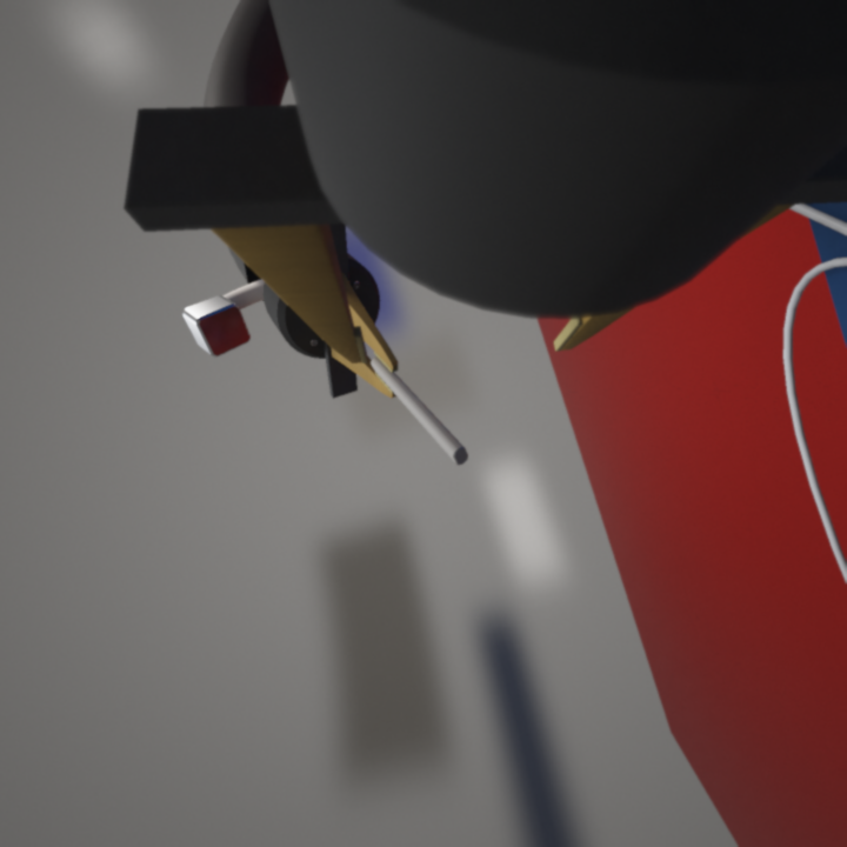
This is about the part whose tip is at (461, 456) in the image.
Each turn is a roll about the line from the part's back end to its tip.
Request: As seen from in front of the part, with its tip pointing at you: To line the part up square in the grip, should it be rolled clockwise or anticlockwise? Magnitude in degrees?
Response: 23.6° clockwise
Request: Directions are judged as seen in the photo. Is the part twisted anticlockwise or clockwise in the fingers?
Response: Anticlockwise
